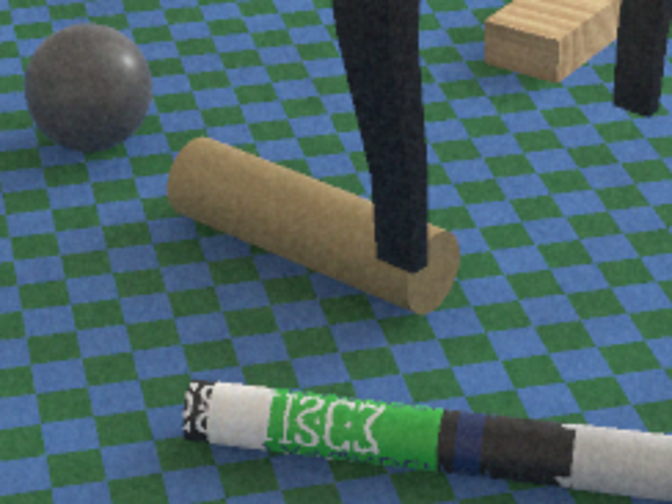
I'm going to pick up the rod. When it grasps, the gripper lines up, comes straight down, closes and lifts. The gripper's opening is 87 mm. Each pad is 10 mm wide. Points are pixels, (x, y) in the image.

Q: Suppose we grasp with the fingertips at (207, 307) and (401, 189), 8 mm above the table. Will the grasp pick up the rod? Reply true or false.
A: true
